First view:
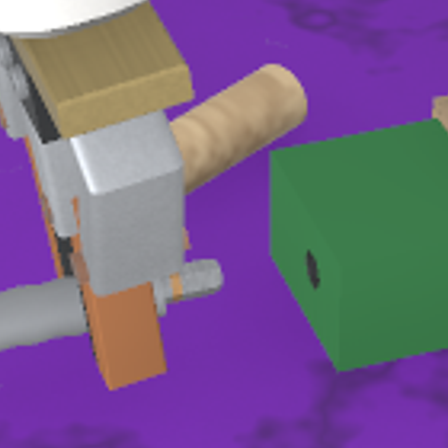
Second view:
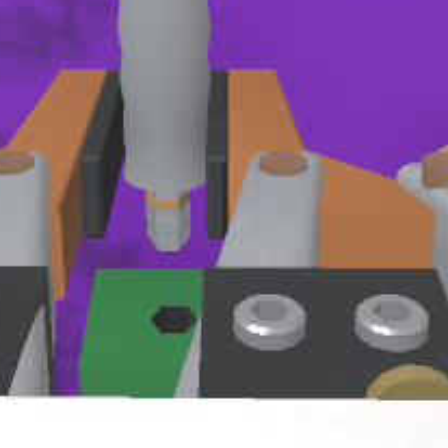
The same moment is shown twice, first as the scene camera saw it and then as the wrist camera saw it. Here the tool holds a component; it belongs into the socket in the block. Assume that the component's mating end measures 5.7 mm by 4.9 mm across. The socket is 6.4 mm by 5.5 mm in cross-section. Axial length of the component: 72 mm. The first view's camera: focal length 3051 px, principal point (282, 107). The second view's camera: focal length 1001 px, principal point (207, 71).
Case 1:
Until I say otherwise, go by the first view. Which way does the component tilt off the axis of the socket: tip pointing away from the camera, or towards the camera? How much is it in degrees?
0.4 degrees towards
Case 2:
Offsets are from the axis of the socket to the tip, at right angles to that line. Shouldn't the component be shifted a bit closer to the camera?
No
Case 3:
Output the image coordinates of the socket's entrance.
(312, 270)
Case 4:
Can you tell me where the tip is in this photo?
(218, 274)
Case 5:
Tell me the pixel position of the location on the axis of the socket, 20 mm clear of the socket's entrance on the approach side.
(191, 295)
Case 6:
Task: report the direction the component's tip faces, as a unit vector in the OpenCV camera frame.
[0.94, -0.19, 0.27]
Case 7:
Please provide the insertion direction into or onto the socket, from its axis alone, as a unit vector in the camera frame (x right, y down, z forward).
[0.94, -0.18, 0.28]
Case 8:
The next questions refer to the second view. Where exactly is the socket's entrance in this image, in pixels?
(174, 318)
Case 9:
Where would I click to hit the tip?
(169, 242)
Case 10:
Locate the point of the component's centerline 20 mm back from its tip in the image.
(166, 108)
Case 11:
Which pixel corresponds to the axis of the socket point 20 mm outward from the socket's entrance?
(170, 200)
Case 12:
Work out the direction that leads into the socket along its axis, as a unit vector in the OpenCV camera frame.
[0.01, 0.89, 0.45]
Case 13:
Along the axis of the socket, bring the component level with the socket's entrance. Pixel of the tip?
(171, 334)
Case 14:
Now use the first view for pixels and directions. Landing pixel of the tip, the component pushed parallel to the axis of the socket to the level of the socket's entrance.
(313, 254)
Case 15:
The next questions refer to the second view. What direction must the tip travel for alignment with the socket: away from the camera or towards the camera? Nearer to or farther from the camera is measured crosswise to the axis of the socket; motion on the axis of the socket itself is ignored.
Away
